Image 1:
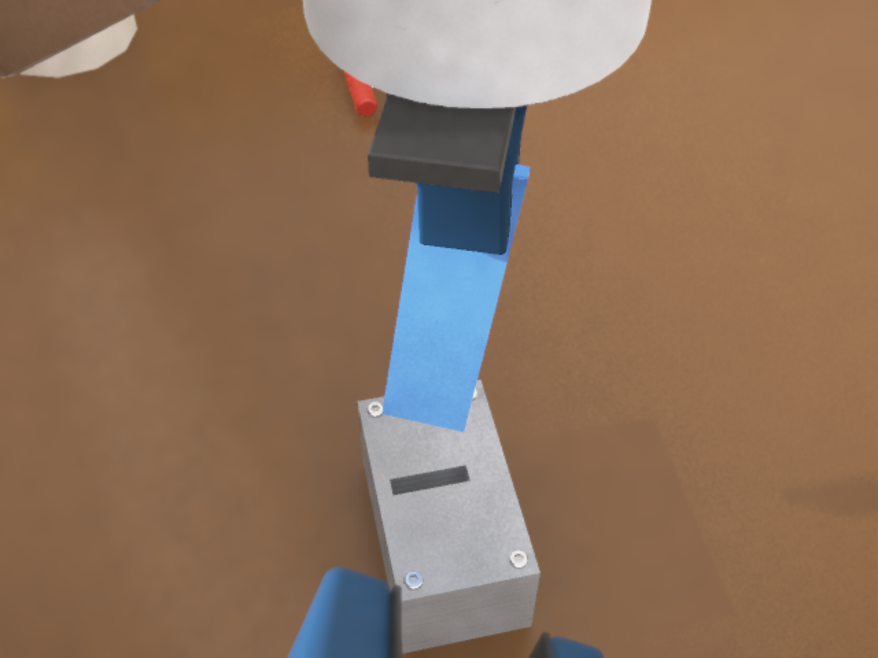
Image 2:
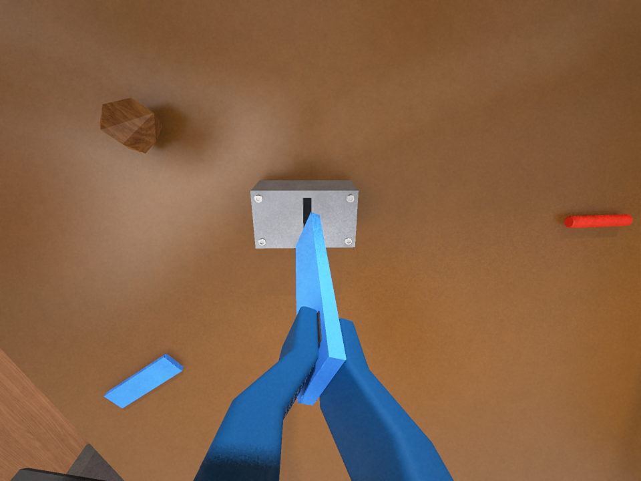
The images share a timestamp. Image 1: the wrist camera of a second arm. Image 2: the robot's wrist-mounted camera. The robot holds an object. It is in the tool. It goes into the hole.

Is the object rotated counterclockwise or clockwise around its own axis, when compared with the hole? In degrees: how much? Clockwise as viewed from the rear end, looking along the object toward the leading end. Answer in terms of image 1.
22 degrees clockwise
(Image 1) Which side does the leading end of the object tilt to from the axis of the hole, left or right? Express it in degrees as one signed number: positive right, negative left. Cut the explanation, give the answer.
-8
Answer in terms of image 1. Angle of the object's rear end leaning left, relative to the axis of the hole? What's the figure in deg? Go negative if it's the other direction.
-8
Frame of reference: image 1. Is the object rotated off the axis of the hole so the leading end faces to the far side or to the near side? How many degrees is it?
4 degrees to the near side
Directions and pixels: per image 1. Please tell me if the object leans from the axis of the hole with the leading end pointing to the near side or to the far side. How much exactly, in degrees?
4 degrees to the near side
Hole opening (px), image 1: [429, 480]
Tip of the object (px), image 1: [424, 416]
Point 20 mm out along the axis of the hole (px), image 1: [429, 446]
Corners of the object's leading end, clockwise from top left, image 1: [385, 400], [466, 418], [463, 432], [381, 414]
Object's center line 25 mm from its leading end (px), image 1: [435, 361]
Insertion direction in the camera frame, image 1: [-0.01, 0.64, 0.77]
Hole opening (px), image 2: [307, 215]
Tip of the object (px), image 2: [307, 230]
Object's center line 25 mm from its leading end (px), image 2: [309, 254]
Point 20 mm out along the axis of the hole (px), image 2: [307, 224]
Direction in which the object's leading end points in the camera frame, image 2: [-0.08, -0.52, 0.85]
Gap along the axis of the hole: 36.8 mm
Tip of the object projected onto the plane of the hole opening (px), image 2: [307, 213]
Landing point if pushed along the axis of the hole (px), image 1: [425, 481]
